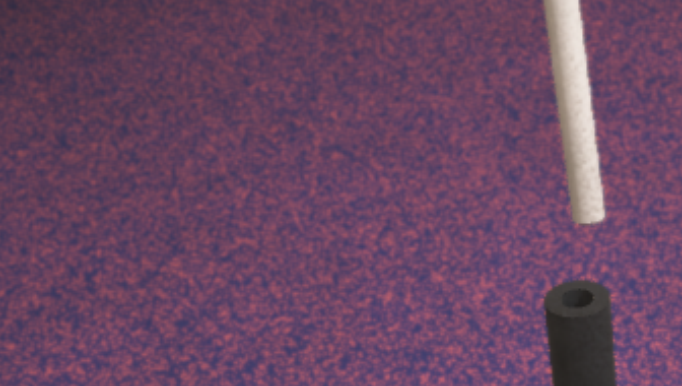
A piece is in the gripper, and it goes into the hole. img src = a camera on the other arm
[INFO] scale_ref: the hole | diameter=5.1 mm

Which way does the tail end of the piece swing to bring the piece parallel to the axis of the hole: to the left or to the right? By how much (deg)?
Right, 3°

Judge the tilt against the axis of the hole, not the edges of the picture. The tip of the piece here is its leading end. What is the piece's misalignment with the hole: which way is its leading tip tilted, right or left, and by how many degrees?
Right, 3 degrees

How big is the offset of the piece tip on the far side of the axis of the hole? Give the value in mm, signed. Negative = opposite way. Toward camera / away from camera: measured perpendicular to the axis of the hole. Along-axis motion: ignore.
-1.4

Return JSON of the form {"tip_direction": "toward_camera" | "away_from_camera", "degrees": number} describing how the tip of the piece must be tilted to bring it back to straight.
{"tip_direction": "away_from_camera", "degrees": 11}

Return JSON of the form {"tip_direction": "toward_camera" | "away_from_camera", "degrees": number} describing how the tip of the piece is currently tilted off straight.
{"tip_direction": "toward_camera", "degrees": 11}
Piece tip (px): (589, 220)
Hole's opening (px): (577, 298)
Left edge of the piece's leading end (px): (576, 222)
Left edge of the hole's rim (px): (559, 299)
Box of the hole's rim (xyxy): [559, 289, 594, 308]
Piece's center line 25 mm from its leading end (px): (566, 44)
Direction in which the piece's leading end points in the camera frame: [0.13, 0.94, 0.32]
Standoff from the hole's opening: 13.7 mm
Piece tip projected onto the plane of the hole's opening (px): (595, 302)
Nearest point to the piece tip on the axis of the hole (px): (569, 217)
